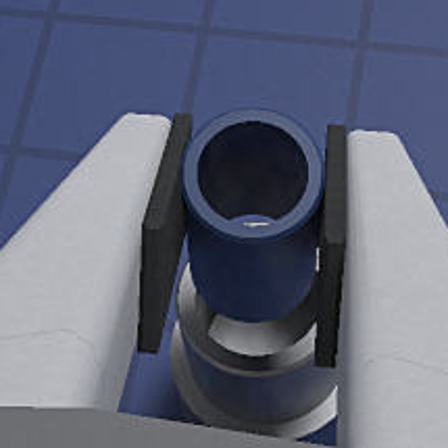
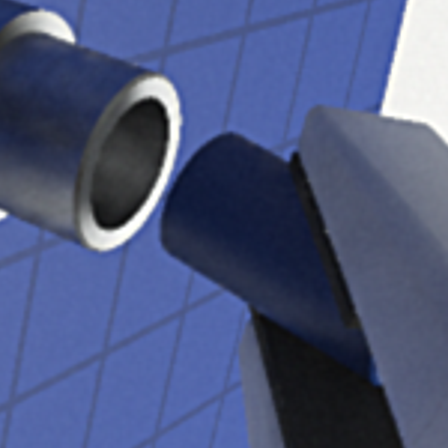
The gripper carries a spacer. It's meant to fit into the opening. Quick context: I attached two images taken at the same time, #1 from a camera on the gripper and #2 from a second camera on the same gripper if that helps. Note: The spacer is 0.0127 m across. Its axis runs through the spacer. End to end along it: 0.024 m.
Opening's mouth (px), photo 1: (258, 295)
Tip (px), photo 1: (252, 260)
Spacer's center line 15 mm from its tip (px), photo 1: (252, 208)
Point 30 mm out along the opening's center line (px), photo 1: (235, 149)
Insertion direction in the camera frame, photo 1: [0.08, 0.58, 0.81]
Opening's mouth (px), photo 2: (131, 164)
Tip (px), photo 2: (205, 195)
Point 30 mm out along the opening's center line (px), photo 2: (420, 282)
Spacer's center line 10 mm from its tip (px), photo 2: (291, 246)
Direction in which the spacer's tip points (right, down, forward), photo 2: [-0.69, -0.47, 0.55]
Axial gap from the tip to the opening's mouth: 8.3 mm
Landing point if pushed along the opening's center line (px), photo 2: (130, 164)
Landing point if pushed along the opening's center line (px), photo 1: (258, 296)
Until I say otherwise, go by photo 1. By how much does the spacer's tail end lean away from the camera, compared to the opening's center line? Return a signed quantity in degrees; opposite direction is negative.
-8
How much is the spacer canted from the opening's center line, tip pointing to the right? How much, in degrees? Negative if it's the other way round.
-3
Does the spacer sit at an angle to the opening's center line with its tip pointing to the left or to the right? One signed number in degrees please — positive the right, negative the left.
-3
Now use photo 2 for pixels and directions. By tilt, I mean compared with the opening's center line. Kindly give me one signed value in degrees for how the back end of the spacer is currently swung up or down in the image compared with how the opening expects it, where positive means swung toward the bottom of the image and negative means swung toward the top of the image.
+8°
